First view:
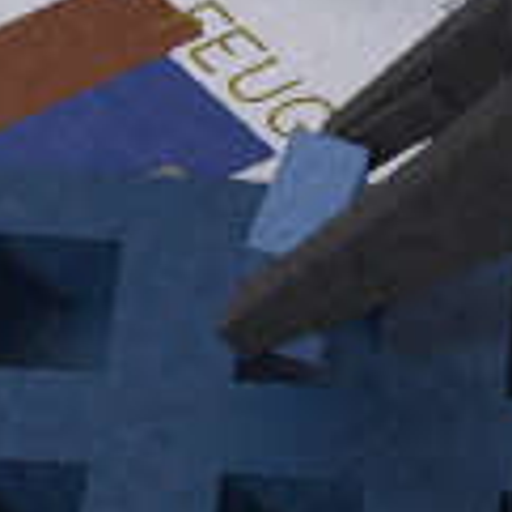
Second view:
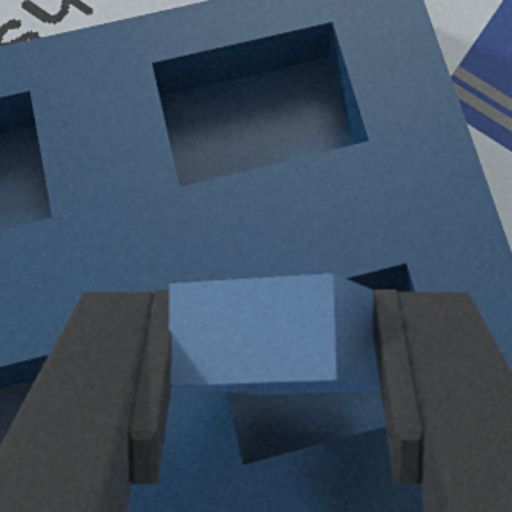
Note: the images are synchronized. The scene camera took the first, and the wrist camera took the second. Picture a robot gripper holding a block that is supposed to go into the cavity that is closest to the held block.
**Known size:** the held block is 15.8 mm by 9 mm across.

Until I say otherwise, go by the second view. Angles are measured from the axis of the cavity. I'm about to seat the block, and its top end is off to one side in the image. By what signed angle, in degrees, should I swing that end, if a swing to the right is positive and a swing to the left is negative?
20°
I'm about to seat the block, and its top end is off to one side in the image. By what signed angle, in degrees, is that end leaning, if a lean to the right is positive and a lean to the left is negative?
-20°
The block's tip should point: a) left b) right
a
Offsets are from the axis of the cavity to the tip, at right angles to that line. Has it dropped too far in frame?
No
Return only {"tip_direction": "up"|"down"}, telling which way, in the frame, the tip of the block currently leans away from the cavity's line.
{"tip_direction": "up"}
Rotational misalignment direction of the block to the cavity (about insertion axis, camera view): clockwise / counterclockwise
clockwise
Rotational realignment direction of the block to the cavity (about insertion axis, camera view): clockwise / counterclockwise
counterclockwise
